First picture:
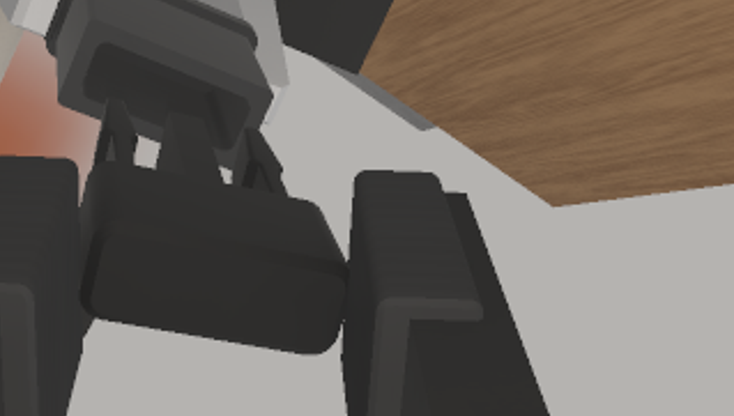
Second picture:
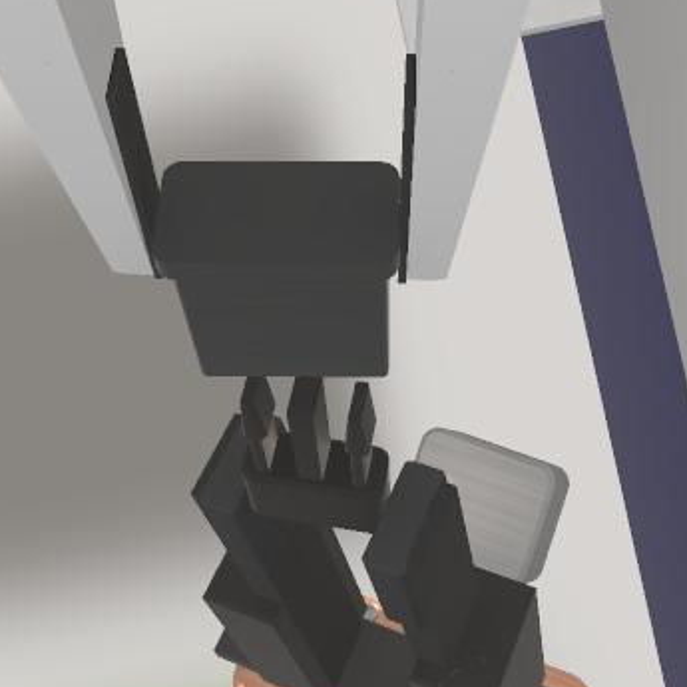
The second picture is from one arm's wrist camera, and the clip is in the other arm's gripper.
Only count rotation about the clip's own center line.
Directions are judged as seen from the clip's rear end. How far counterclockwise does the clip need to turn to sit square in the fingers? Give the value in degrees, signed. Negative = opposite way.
13
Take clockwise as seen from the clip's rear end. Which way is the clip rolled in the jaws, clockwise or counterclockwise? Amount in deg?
13° clockwise
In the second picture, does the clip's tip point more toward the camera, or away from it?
toward
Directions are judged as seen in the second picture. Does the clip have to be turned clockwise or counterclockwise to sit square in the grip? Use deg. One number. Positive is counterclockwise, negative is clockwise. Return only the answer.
-13
